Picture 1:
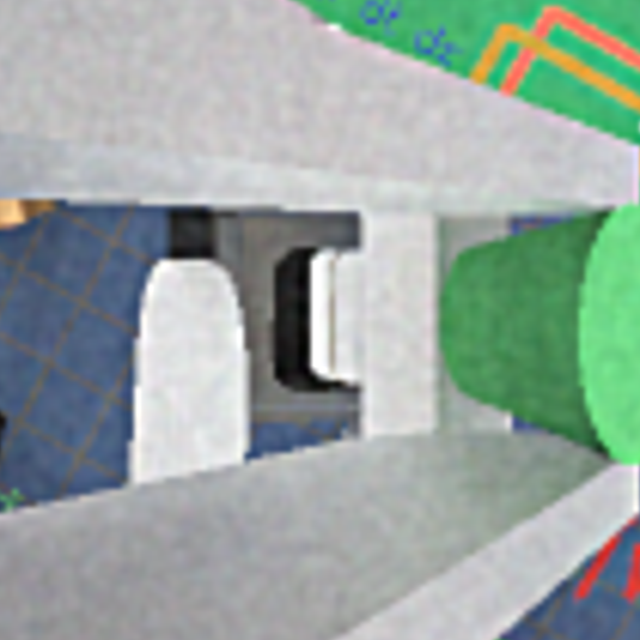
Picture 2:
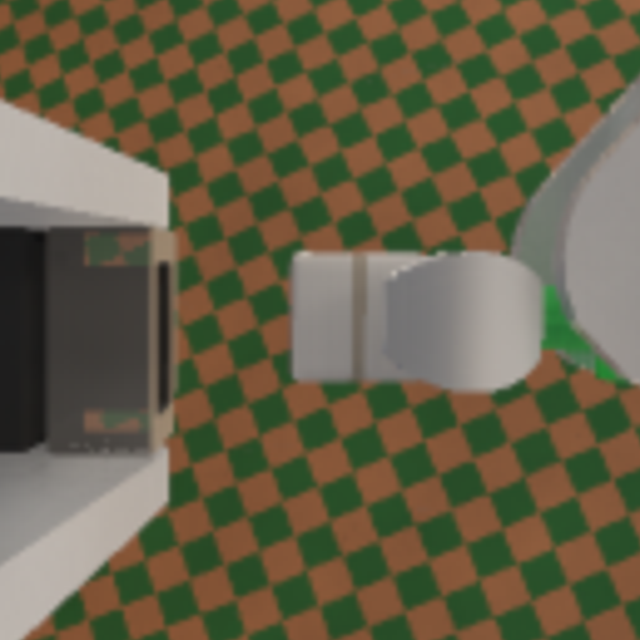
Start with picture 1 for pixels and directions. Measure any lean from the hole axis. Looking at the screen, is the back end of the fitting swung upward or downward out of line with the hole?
upward

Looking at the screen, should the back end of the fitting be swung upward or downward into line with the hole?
downward

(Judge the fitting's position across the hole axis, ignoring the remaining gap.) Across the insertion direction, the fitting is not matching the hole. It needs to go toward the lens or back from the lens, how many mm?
Back from the lens, 2.1 mm.

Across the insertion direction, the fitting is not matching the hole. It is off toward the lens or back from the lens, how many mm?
Toward the lens, 2.1 mm.

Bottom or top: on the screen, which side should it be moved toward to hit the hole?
bottom

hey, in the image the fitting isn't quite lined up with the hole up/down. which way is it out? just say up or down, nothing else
up

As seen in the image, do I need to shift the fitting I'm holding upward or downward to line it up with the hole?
downward
